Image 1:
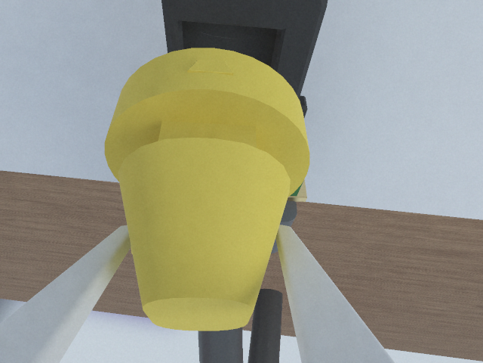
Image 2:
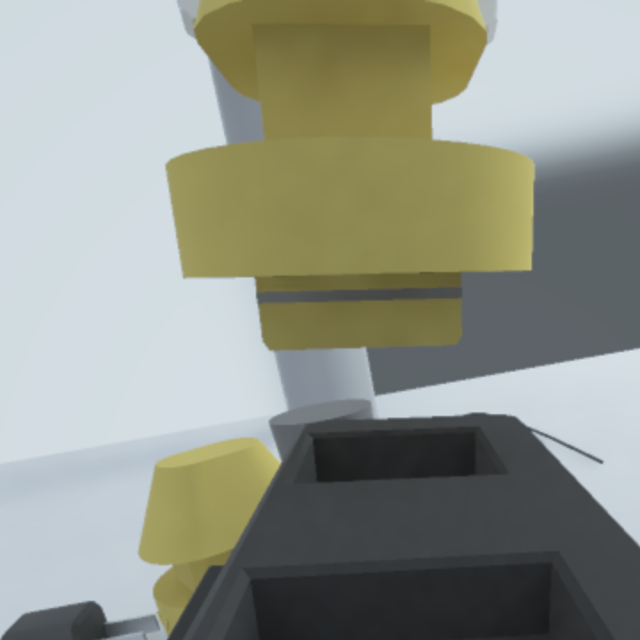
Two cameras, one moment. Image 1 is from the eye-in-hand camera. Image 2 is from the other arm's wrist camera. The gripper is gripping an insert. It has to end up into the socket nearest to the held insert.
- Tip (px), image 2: x=365, y=339
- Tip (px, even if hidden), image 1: x=213, y=108
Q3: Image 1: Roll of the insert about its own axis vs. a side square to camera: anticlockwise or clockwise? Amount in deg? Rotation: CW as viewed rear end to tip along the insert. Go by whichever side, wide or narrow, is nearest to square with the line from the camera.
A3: 3 degrees anticlockwise
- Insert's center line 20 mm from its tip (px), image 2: x=357, y=213
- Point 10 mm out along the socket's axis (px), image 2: x=393, y=397
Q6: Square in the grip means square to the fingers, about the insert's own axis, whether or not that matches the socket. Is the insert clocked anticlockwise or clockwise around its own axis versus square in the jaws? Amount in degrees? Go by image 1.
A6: 4 degrees clockwise
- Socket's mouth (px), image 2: x=395, y=451
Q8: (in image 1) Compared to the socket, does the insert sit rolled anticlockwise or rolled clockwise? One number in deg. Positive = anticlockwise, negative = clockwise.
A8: 0
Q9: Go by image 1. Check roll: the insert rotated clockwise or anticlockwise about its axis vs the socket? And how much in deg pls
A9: 0 degrees
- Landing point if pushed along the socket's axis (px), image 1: x=216, y=71
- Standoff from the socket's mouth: 20 mm
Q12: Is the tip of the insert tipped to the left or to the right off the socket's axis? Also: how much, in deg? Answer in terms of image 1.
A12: 0 degrees
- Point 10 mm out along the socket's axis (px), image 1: x=227, y=89
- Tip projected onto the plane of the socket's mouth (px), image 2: x=373, y=452
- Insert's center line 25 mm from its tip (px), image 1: x=209, y=167
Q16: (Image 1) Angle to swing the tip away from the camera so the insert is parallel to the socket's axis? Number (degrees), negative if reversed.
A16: 0
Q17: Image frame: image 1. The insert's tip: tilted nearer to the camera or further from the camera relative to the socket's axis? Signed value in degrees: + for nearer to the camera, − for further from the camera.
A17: 0
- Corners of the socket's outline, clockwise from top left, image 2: x=312, y=434, x=475, y=427, x=502, y=472, x=289, y=482
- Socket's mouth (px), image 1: x=227, y=71
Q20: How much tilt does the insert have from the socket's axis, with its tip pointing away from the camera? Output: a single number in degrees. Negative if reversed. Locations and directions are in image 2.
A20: 0
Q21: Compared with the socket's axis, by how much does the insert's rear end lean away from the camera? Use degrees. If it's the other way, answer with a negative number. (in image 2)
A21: 0
